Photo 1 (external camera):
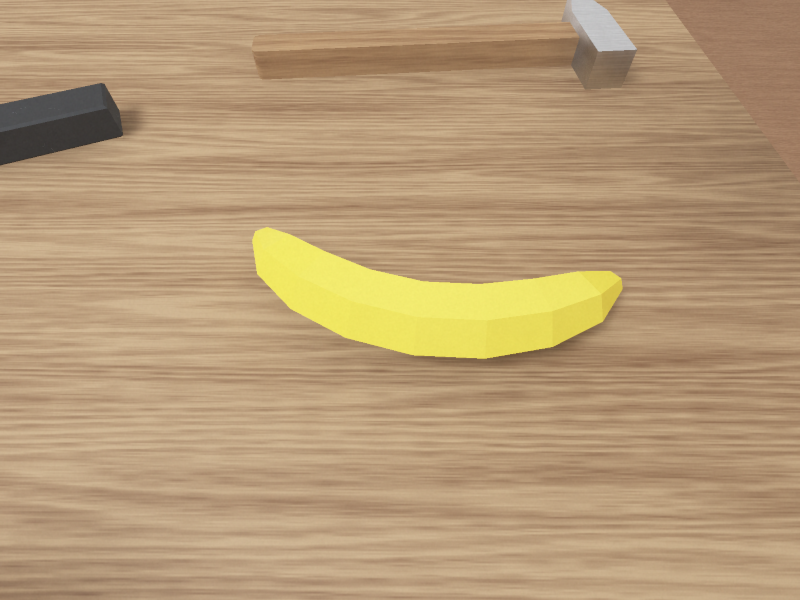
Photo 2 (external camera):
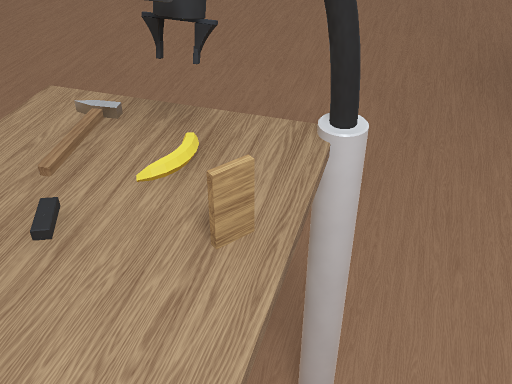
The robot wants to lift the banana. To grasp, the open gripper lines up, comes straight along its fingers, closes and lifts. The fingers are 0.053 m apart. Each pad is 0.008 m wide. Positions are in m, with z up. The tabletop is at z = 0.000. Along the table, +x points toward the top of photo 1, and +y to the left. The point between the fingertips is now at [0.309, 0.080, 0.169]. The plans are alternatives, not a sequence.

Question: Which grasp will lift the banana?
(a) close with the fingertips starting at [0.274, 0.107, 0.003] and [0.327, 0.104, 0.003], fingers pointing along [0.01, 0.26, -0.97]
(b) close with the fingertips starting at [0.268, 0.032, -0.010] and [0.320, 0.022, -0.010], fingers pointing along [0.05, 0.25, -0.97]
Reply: (a)
